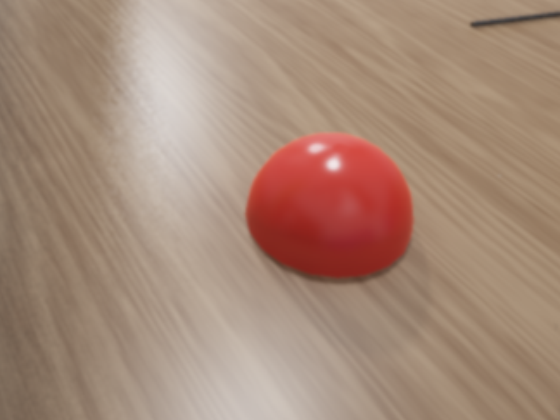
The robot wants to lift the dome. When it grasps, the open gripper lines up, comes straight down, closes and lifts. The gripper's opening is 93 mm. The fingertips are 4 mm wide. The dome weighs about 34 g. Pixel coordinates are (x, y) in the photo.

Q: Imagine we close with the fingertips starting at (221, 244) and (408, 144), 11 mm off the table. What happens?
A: It's held firmly, and lifts cleanly.
